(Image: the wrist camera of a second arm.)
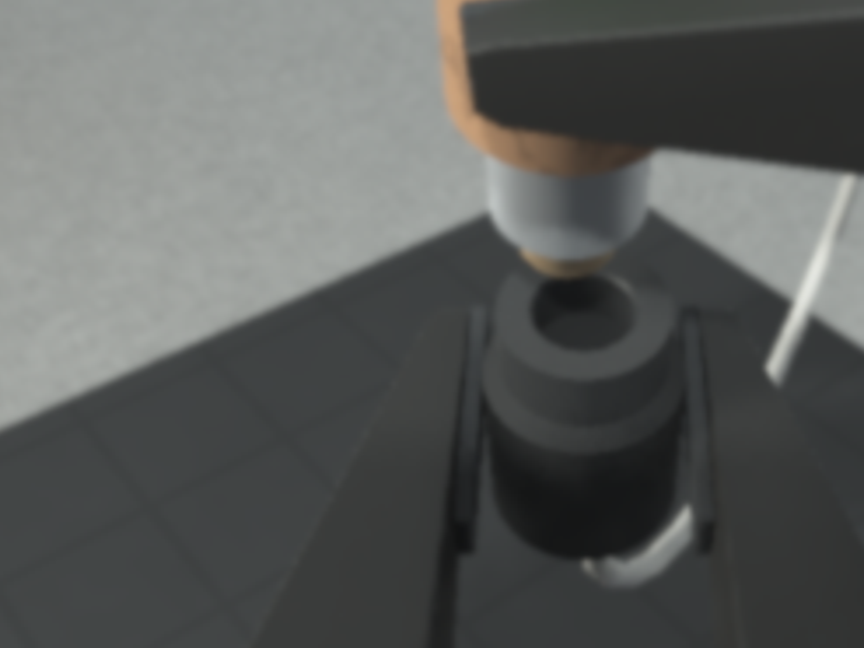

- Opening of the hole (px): (584, 309)
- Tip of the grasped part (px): (568, 240)
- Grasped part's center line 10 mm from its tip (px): (569, 156)
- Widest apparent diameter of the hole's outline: 102 px
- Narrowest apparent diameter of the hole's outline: 76 px
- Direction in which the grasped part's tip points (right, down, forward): [-0.02, 0.66, 0.75]
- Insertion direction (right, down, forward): [0.00, 0.72, 0.69]
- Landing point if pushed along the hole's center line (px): (568, 298)
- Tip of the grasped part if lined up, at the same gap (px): (584, 252)
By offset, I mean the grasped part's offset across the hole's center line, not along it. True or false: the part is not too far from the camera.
False
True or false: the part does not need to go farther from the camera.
True
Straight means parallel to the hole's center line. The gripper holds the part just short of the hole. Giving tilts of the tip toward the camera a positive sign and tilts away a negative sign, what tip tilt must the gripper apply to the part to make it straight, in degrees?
+5°
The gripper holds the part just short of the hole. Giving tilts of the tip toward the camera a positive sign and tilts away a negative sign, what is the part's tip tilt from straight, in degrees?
-5°
